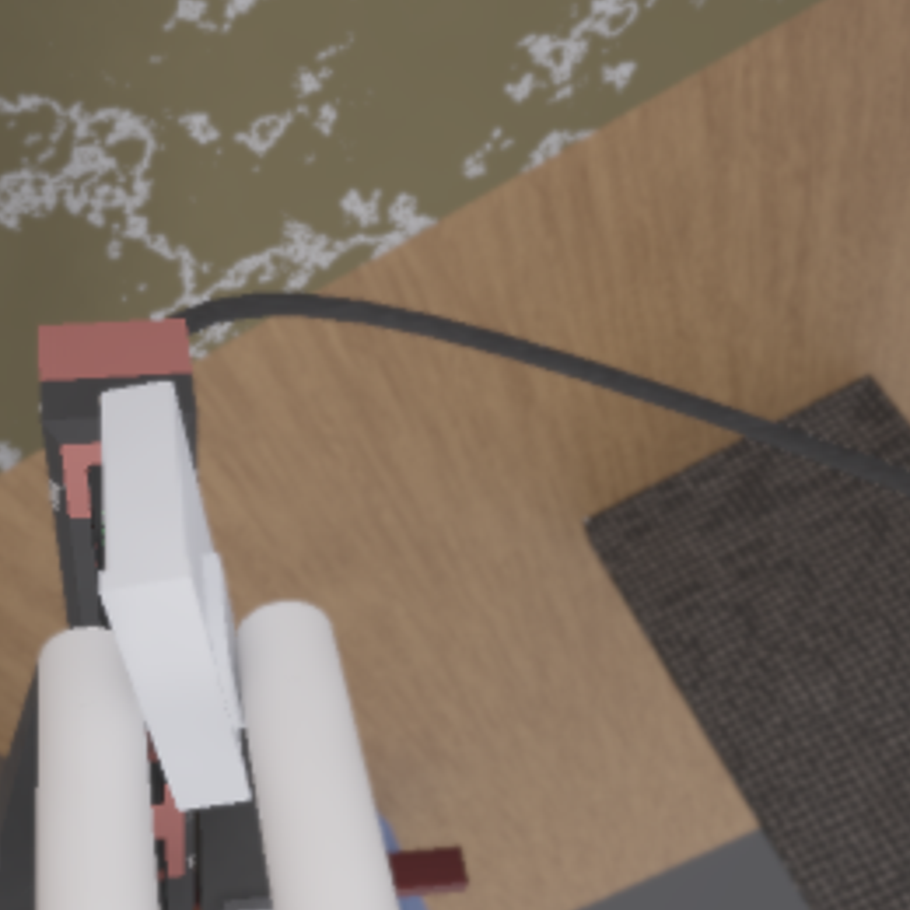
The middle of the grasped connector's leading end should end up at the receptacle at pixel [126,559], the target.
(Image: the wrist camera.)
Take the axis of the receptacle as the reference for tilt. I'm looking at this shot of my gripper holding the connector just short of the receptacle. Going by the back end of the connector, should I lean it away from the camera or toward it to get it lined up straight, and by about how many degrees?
Away from the camera, 3°

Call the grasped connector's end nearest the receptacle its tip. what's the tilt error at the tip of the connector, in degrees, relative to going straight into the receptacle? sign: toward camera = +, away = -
-3°

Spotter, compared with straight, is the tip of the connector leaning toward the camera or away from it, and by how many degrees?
Away from the camera, 3°

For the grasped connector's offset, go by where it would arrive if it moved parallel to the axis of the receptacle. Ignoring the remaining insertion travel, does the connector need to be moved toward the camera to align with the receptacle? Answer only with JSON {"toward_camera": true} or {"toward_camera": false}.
{"toward_camera": false}

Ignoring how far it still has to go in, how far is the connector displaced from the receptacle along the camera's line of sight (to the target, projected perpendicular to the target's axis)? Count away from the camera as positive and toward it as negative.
-20.6 mm

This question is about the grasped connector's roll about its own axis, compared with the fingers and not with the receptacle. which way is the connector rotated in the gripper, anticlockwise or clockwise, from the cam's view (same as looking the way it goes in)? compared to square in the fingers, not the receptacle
anticlockwise

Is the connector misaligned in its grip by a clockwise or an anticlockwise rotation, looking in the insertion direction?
Anticlockwise

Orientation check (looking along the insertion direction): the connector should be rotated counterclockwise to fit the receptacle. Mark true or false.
False

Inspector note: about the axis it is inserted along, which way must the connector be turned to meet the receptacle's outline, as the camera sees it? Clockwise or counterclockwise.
clockwise

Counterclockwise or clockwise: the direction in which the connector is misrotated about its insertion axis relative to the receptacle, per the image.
counterclockwise

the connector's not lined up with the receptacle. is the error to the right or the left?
to the right

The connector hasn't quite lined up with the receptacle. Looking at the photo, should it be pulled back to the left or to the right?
It should be pulled back to the left.
